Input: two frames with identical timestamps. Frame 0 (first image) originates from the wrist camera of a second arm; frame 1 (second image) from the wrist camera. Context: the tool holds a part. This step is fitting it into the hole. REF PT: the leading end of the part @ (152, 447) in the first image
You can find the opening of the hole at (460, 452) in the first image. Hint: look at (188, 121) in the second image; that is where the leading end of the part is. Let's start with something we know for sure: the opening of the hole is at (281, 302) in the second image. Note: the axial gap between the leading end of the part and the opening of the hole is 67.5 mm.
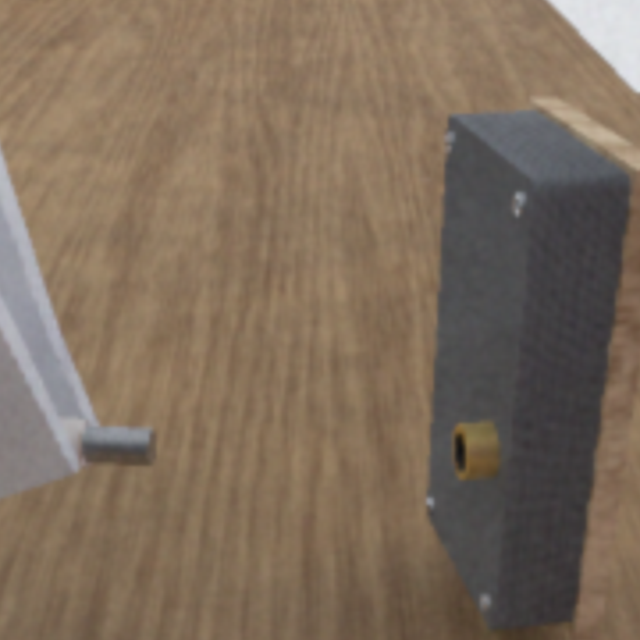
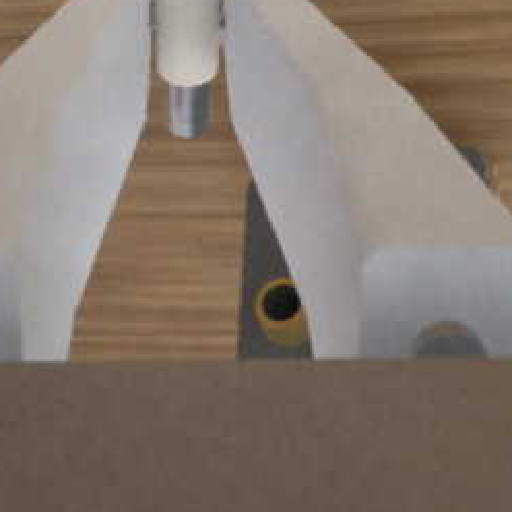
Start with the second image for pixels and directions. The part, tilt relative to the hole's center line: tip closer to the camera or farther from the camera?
Farther
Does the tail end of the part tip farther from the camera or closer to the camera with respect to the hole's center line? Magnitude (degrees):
Closer, 8 degrees
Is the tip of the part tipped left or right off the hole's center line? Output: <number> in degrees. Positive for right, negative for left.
-17
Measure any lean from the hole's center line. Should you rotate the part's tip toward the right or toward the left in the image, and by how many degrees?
Toward the right, 17°
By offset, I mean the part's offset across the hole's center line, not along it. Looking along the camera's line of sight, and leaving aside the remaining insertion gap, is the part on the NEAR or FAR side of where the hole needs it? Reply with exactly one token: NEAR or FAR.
NEAR
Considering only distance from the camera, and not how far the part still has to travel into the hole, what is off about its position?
It is too close to the camera
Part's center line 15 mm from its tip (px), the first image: (84, 444)
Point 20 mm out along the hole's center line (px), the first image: (371, 460)
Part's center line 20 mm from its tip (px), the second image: (187, 39)
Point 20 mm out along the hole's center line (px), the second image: (255, 249)
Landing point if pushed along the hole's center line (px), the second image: (289, 329)
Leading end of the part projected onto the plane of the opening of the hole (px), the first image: (459, 421)
